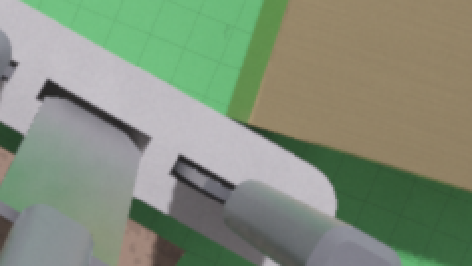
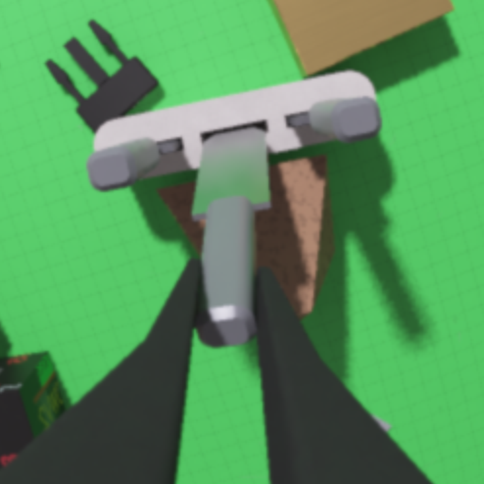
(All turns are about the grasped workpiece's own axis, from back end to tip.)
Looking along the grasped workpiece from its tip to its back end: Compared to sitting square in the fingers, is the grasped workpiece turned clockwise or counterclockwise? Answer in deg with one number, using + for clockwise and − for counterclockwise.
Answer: 19
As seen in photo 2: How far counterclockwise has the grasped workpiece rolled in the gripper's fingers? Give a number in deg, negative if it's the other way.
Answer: 19
